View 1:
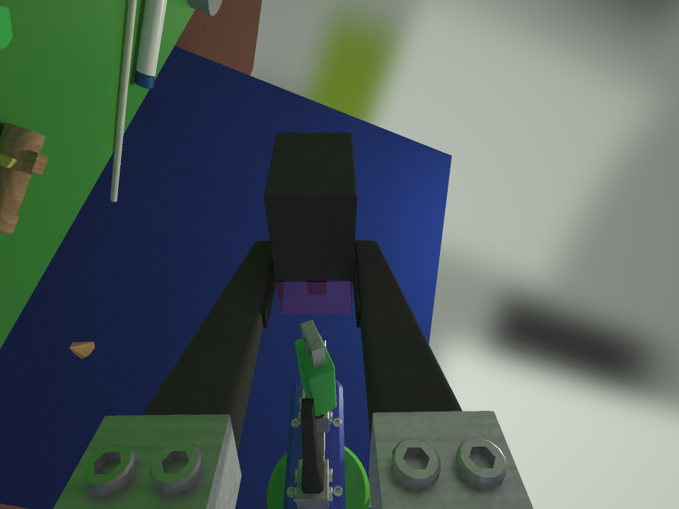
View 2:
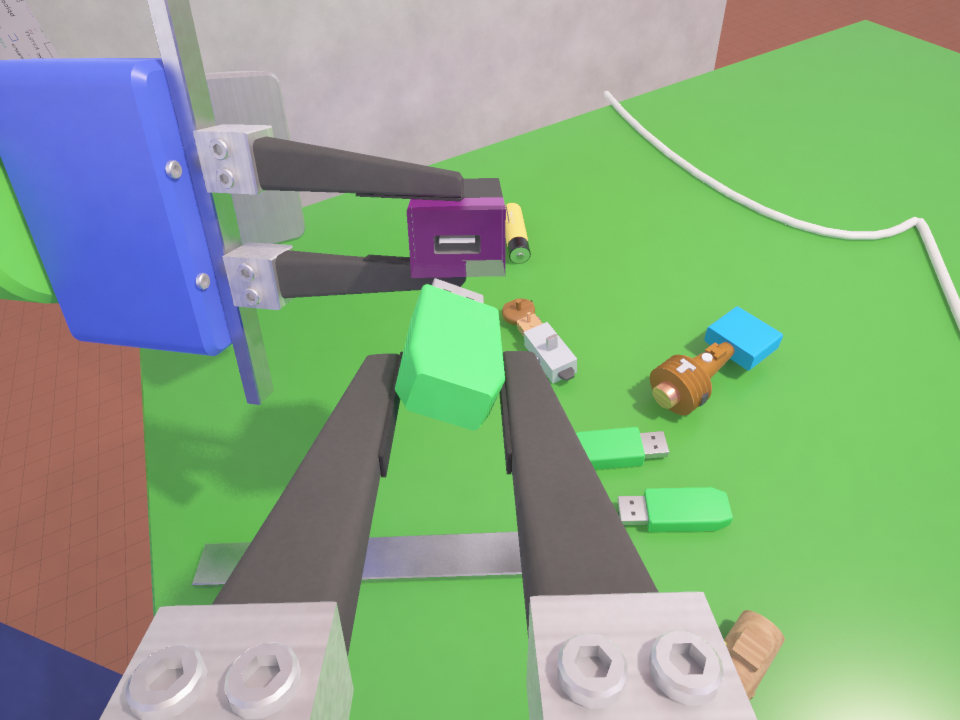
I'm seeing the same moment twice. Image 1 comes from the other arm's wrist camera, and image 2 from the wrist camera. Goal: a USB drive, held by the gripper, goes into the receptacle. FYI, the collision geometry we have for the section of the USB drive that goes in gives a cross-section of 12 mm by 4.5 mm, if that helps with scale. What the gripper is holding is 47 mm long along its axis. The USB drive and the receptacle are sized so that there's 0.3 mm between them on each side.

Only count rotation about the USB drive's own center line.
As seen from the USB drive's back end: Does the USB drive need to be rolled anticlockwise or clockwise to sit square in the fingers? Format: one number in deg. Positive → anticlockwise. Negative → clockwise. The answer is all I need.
21
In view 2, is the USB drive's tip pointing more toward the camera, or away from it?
Away
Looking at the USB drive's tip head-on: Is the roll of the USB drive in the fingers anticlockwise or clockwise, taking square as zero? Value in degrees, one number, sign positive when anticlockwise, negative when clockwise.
21
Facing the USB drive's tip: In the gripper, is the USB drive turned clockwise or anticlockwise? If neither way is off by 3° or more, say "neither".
Anticlockwise
